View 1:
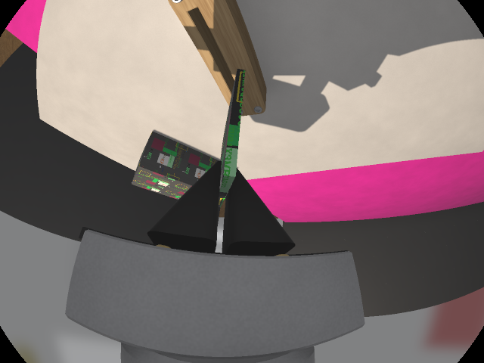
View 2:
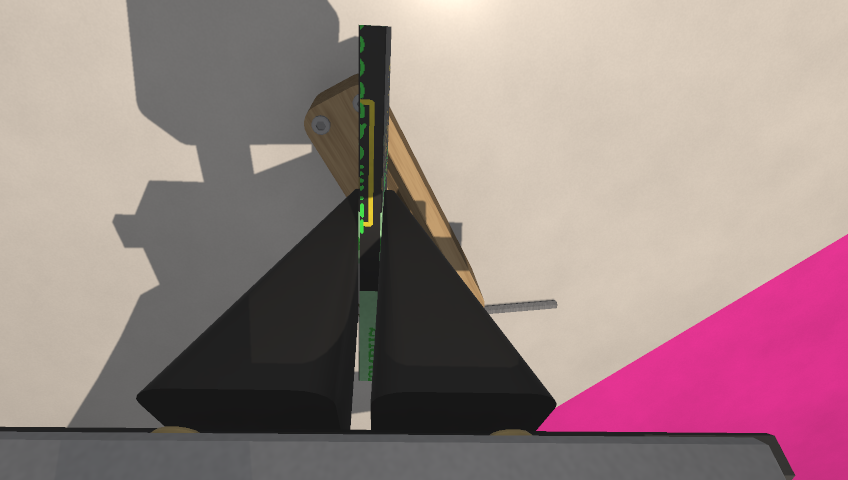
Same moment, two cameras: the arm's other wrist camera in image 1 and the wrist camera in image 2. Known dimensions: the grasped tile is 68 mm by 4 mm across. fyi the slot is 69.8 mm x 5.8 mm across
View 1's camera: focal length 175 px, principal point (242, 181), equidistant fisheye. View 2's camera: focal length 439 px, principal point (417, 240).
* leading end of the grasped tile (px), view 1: (231, 110)
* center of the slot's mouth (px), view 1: (219, 60)
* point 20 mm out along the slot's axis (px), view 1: (211, 80)
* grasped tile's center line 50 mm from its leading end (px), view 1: (222, 186)
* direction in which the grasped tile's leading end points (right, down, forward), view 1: [0.07, -0.95, 0.30]
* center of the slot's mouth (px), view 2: (415, 221)
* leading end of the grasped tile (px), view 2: (380, 155)
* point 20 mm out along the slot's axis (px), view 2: (421, 250)
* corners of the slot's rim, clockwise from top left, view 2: (359, 138), (375, 130), (461, 289), (448, 295)
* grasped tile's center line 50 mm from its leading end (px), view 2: (371, 224)
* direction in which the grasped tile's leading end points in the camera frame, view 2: [-0.04, -0.44, 0.90]
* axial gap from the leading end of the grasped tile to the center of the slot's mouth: 0.0124 m
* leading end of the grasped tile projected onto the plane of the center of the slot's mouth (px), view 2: (380, 142)
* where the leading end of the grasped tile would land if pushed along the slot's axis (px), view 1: (234, 98)

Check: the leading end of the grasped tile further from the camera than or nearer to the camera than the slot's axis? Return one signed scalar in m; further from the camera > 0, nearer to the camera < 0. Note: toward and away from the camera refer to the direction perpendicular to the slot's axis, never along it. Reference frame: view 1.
0.0265

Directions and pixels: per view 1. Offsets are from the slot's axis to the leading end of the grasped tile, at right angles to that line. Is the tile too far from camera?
Yes

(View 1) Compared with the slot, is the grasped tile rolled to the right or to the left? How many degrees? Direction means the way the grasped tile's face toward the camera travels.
right, 29°

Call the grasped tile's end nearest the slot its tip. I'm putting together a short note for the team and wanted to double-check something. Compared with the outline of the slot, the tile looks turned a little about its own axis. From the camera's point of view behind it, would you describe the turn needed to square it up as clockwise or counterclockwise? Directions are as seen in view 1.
Counterclockwise

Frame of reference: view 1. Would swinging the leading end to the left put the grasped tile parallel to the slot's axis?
no

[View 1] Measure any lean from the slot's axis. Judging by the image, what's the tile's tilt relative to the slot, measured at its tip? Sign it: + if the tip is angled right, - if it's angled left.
-4°

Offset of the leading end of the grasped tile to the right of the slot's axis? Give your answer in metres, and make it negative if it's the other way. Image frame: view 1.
0.0155

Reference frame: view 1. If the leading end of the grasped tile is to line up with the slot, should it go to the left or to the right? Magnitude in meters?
left, 0.0155 m

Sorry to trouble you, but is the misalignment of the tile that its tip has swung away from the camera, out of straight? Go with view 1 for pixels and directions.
No

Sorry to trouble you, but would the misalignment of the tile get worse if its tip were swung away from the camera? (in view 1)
No

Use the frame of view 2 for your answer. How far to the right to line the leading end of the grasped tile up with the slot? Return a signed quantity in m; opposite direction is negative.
0.0076
